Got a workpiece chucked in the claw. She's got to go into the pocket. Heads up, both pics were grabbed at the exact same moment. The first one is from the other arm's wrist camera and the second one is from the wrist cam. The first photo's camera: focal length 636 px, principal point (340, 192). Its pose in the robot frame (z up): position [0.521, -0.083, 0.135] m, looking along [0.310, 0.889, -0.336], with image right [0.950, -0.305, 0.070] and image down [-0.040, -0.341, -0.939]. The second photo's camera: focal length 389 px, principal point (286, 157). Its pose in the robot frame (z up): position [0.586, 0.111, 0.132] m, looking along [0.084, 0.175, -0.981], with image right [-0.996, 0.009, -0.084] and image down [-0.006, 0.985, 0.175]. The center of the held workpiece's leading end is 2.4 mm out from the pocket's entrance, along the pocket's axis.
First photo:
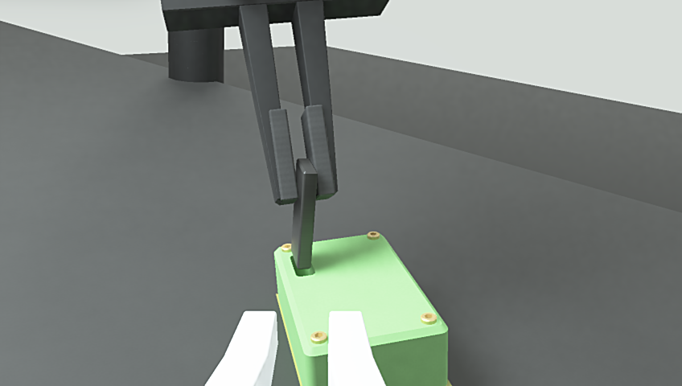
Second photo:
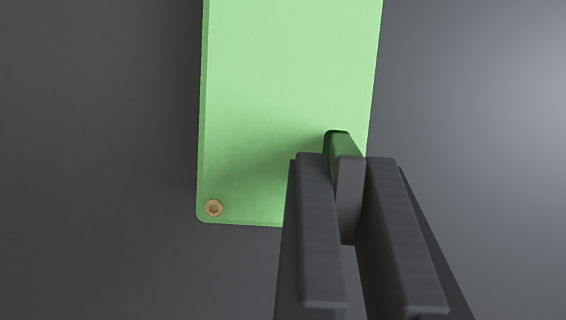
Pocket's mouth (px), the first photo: (302, 264)
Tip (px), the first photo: (300, 260)
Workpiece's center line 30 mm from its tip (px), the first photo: (305, 187)
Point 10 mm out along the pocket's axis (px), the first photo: (300, 241)
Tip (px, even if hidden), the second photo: (338, 163)
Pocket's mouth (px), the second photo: (334, 163)
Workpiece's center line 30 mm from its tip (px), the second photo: (344, 189)
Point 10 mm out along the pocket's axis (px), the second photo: (341, 170)
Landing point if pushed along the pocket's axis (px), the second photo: (336, 161)
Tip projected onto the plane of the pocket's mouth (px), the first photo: (301, 265)
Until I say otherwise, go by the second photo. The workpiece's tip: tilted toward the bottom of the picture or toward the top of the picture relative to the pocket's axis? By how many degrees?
Down, 1°
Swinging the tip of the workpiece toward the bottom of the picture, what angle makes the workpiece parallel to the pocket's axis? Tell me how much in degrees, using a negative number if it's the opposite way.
-1
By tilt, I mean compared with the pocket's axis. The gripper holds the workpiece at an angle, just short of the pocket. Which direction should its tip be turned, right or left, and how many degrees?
Left, 7 degrees
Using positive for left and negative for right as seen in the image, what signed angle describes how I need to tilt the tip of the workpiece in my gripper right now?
7°
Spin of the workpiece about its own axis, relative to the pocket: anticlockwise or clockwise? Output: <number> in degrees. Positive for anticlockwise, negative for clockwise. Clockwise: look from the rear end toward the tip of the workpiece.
0
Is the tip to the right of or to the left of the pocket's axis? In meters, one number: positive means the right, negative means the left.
0.001
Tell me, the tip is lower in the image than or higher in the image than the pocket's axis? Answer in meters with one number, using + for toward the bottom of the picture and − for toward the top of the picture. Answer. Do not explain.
0.000
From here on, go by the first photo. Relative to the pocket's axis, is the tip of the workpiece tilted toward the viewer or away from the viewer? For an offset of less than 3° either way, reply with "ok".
ok
